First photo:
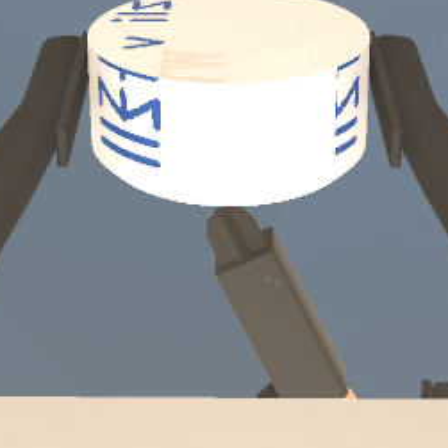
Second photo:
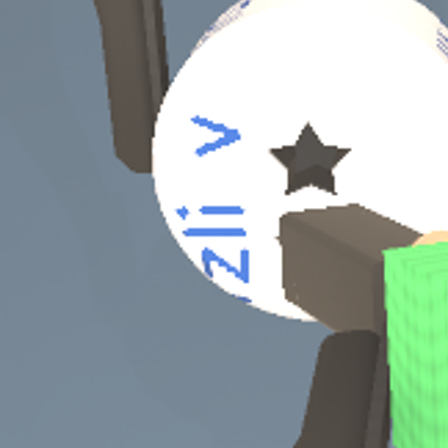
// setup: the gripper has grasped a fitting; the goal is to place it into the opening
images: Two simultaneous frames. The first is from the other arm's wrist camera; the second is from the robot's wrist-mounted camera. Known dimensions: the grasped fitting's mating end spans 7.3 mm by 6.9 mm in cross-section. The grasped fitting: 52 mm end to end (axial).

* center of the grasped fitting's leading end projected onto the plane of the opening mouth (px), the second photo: (311, 202)
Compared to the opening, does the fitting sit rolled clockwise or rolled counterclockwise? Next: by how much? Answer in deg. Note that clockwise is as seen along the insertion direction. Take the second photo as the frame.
0°
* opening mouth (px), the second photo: (309, 162)
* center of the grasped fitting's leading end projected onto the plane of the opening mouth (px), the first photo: (222, 137)
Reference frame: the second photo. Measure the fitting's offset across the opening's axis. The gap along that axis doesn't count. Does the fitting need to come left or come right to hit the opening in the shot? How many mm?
Left, 2 mm
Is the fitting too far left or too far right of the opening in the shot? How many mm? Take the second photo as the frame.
Right, 2 mm
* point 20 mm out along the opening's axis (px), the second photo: (288, 227)
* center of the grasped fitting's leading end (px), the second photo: (300, 239)
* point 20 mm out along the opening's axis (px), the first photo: (222, 283)
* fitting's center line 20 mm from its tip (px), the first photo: (286, 330)
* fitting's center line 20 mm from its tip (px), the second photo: (376, 281)
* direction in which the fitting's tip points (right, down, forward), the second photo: [-0.41, -0.20, 0.89]
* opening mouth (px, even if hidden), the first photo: (222, 152)
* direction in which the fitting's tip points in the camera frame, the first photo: [-0.45, -0.88, -0.13]
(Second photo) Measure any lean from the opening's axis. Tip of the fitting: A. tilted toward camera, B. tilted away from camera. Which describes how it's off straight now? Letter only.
B
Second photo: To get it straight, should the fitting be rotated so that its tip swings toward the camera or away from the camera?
Toward the camera
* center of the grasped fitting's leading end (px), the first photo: (223, 210)
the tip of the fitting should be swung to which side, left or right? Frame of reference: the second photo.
right
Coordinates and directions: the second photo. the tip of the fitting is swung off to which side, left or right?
left
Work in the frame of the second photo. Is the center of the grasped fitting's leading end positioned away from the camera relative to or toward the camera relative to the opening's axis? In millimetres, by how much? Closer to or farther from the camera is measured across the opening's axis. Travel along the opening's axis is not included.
away, 4 mm
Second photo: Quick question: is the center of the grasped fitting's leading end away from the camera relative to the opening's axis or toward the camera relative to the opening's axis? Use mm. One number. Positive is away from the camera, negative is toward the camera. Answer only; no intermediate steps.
4
